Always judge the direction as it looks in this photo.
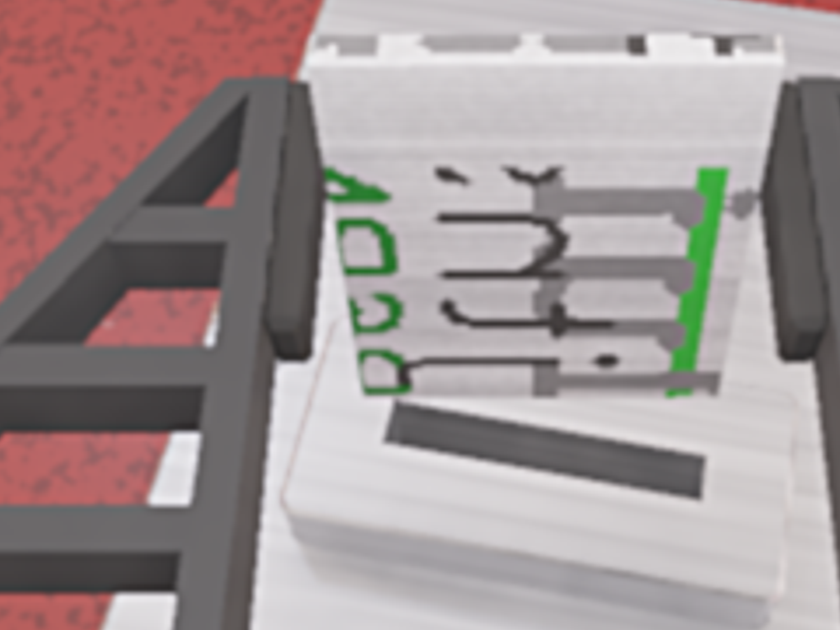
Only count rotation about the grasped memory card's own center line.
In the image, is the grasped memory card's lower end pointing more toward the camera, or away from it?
Away
